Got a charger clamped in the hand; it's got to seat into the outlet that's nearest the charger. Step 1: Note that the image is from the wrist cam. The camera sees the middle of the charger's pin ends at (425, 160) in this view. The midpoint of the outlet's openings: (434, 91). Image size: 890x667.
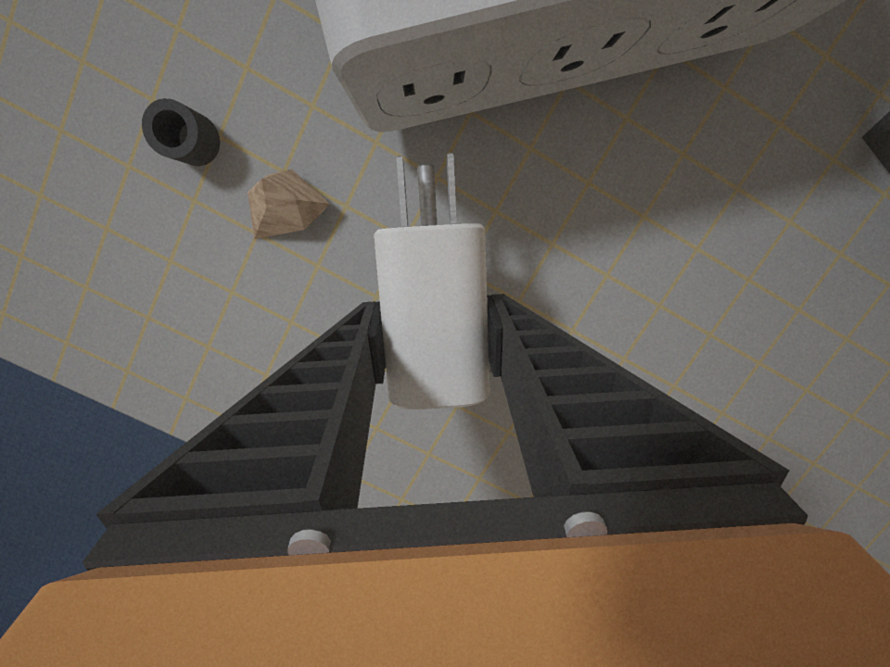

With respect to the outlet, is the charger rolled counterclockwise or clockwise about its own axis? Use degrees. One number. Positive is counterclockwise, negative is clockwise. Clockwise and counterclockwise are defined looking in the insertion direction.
-1

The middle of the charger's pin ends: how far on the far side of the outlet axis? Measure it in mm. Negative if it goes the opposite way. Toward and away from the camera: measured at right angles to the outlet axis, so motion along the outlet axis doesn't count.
-1.4

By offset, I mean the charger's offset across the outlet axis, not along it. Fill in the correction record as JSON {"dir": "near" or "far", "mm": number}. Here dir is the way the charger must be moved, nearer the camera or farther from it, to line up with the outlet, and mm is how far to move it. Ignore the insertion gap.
{"dir": "far", "mm": 1.4}

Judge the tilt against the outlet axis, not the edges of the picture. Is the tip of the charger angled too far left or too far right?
Too far right

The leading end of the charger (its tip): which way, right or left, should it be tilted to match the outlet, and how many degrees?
Left, 9°
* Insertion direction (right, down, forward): [-0.22, -0.95, -0.21]
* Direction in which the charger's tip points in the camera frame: [-0.06, -0.98, -0.21]
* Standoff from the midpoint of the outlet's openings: 16.2 mm
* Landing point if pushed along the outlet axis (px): (411, 95)
